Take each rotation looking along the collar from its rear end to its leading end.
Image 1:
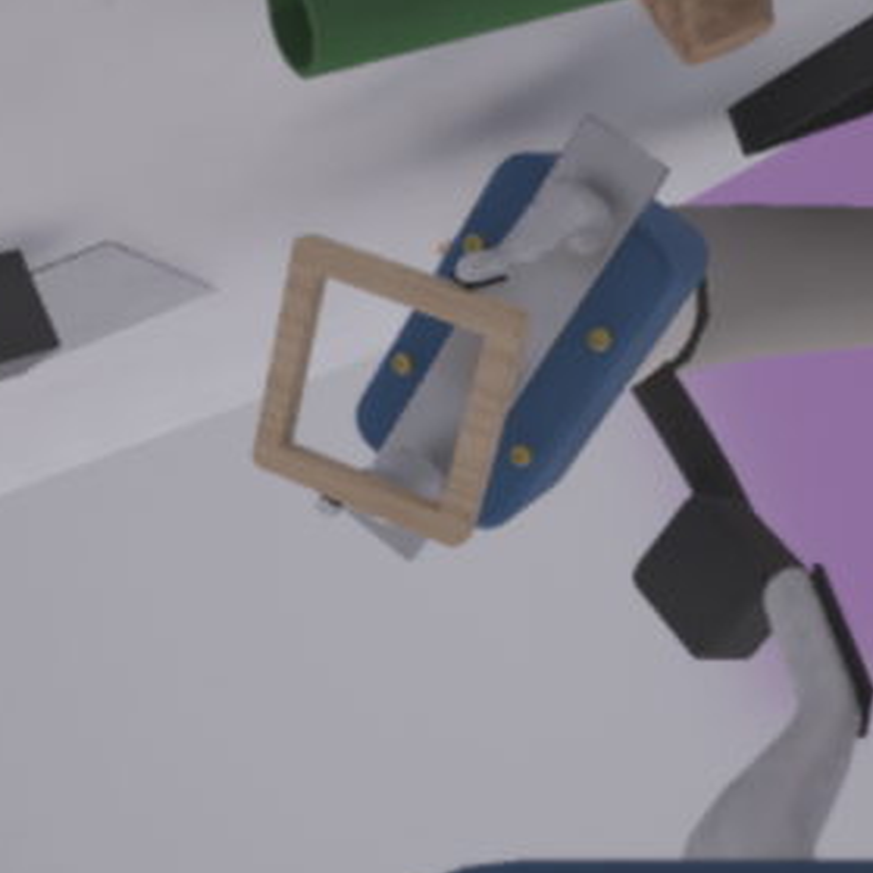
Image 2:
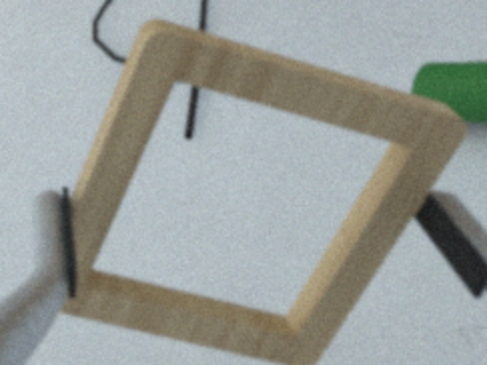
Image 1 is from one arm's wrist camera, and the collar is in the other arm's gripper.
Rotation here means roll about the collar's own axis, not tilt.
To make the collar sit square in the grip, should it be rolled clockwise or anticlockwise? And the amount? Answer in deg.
17.3 degrees anticlockwise

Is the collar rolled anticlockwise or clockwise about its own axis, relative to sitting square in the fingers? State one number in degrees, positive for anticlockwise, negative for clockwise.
-17.3
